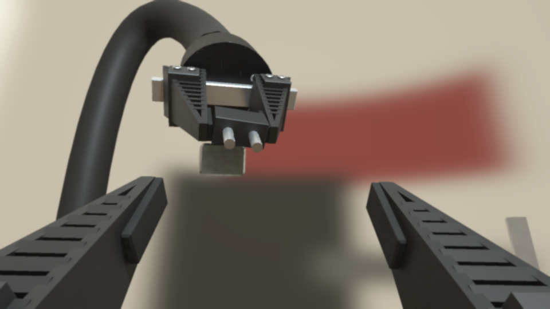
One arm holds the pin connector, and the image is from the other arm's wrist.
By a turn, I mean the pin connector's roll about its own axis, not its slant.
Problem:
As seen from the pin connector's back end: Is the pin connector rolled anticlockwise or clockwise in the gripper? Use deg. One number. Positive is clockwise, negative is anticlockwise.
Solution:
-5.1
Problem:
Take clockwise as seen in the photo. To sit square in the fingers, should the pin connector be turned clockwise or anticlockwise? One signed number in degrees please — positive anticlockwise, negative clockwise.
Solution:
5.1
